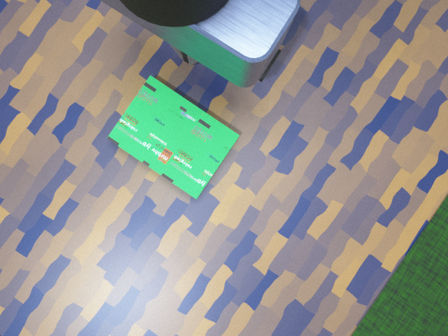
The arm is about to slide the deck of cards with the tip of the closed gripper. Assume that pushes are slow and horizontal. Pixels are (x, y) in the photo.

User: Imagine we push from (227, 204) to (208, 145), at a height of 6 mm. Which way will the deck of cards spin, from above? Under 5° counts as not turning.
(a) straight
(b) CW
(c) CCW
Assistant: c
